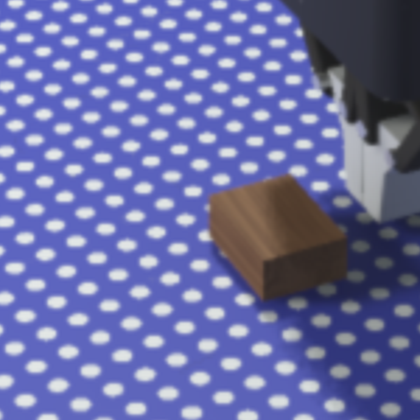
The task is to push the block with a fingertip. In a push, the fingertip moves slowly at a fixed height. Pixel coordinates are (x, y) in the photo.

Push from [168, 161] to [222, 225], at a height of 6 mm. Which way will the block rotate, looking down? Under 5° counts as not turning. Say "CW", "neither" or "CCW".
CCW
